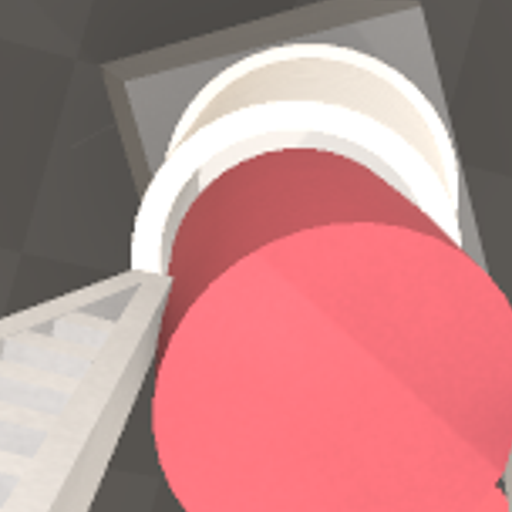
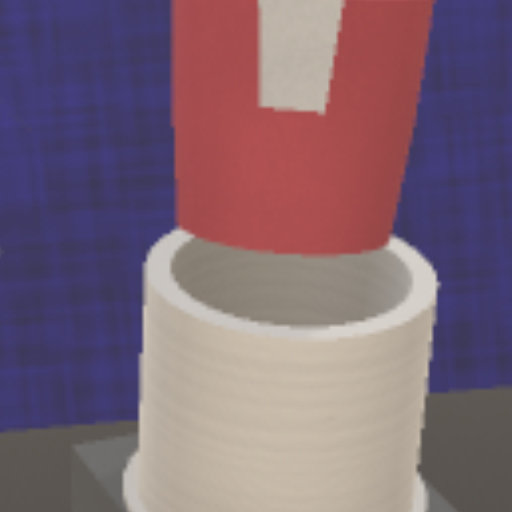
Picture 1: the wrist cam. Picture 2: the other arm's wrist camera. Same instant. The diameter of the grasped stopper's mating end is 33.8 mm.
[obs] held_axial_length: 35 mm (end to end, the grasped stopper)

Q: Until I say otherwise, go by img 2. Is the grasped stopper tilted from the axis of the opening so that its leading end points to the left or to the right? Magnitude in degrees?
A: Left, 1 degree
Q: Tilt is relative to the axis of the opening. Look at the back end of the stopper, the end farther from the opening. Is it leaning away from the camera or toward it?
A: Away
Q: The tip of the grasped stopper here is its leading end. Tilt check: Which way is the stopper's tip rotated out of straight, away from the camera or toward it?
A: The tip is rotated 12° toward the camera.
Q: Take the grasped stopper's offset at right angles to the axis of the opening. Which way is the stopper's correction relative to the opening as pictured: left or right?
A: Right
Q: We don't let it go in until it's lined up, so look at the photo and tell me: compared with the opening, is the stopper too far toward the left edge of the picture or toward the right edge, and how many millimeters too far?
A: Toward the left edge, 1.6 mm
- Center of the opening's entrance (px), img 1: [296, 263]
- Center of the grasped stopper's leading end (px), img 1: [295, 267]
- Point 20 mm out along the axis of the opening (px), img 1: [285, 320]
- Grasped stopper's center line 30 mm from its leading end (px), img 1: [338, 380]
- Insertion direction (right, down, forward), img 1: [0.01, -0.18, 0.98]
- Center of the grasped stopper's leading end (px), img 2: [283, 230]
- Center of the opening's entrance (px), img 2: [291, 271]
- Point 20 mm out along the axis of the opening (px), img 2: [301, 141]
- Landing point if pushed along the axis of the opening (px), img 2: [280, 271]
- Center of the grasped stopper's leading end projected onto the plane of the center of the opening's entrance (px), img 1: [298, 251]
